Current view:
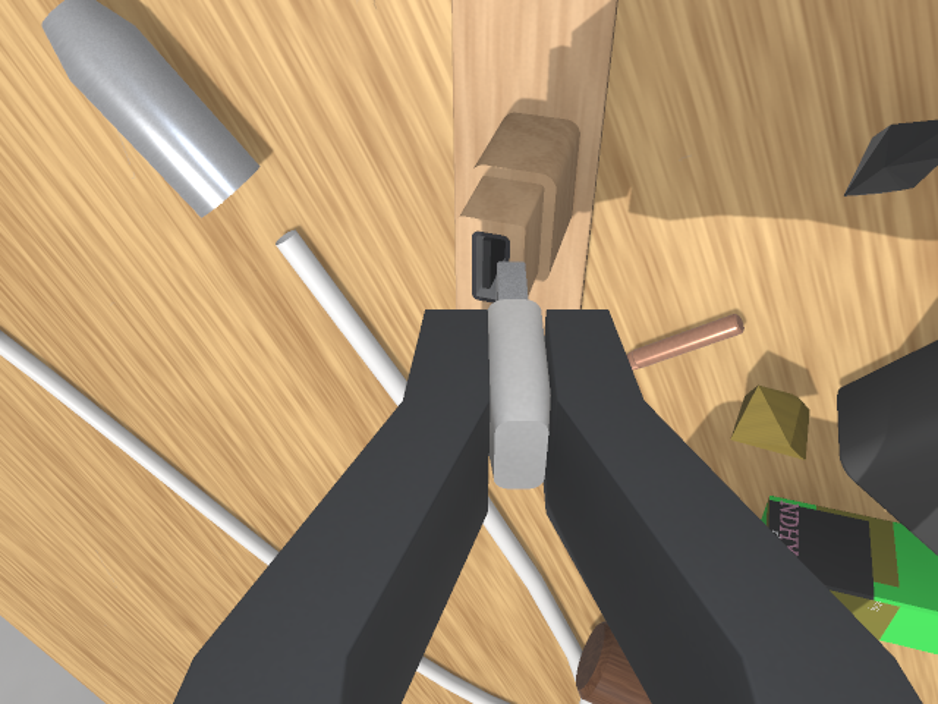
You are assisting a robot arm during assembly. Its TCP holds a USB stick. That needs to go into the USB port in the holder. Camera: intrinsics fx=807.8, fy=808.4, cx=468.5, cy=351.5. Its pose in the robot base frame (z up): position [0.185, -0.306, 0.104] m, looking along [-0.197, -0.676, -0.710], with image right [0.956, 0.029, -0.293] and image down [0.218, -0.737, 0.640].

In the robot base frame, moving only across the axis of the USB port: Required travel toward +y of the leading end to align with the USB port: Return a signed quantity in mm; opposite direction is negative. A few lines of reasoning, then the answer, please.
Move to the right ≈ -4.4 mm, along [0.96, -0.28, 0.00]
Move away from the viewer ≈ -1.9 mm, along [-0.28, -0.96, 0.00]
y: -4.4 × -0.28 + -1.9 × -0.96 = 3.1 mm
Answer: +3.1
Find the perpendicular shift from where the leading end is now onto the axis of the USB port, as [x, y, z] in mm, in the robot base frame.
[-3.7, 3.1, 0.0]
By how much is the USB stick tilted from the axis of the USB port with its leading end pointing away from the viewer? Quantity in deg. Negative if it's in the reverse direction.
+7
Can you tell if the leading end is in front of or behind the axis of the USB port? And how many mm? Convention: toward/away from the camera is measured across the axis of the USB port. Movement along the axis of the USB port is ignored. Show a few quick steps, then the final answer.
Leading end at (509, 291), USB port at (490, 268)
Gap along the axis ≈ 0.9 mm
Pushed straight in, it lands at (511, 288)
Its miss has a component of 9.1 px away from the viewer
Scale that way ≈ 4.76 px/mm
Offset = 9.1 / 4.76 = 1.9 mm
Answer: 1.9 mm behind
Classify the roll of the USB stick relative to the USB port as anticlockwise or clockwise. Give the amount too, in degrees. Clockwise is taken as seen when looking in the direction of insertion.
0 deg
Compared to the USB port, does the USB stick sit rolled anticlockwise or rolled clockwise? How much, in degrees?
0 deg
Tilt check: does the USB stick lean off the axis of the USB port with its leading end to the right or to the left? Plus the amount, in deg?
16 deg left
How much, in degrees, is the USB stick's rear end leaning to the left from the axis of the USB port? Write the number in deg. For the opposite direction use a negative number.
-16
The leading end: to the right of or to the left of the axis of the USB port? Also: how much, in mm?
4.4 mm right
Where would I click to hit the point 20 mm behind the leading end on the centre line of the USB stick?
(515, 373)
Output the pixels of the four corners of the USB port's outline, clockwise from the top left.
(476, 234), (505, 239), (503, 301), (476, 296)
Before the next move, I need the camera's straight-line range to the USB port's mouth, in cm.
13.3 cm
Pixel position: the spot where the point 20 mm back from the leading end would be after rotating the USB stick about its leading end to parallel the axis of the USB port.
(474, 371)
